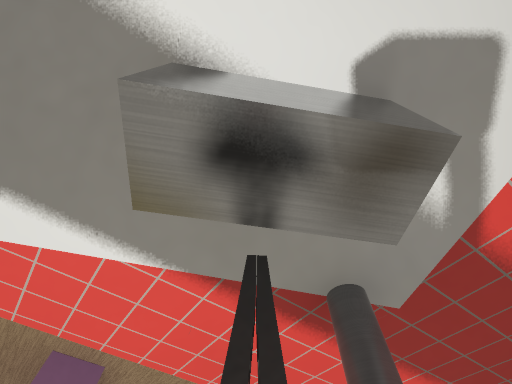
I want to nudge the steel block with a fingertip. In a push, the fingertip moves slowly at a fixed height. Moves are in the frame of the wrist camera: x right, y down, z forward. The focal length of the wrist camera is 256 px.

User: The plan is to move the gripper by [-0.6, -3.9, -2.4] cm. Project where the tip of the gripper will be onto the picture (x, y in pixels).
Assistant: [240, 167]

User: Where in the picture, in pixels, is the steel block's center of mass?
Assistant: [277, 148]

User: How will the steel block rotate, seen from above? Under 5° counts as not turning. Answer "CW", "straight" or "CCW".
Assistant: CW

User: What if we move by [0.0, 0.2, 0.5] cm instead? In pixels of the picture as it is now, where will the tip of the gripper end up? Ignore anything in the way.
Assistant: [256, 266]

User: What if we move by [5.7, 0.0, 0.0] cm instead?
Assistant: [390, 264]
